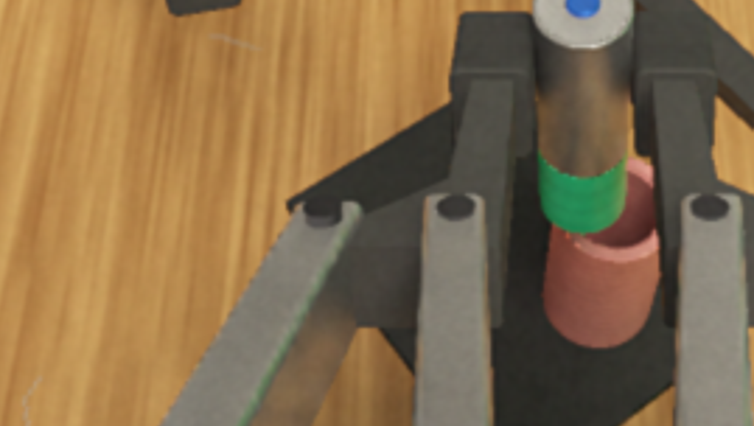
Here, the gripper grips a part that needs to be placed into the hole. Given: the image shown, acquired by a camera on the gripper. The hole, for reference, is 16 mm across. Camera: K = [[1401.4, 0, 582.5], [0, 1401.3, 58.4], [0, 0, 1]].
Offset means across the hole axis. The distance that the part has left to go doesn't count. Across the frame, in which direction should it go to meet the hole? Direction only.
right
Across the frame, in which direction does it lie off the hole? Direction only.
left
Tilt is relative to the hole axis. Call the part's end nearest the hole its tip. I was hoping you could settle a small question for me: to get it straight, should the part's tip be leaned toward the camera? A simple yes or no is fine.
No
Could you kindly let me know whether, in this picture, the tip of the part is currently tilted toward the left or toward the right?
The tip is tilted toward the right.
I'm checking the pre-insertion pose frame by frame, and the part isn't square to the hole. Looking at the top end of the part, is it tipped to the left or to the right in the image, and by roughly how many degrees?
To the left, about 5°
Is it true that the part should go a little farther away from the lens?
Yes
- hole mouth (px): (616,205)
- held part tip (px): (583,197)
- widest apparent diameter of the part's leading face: 85 px
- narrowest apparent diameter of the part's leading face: 72 px
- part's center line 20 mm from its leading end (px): (583,129)
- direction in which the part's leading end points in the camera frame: [0.00, 0.61, 0.79]
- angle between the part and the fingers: 67 deg
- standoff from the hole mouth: 12.0 mm
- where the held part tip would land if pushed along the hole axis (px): (577,231)
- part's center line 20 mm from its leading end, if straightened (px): (593,135)
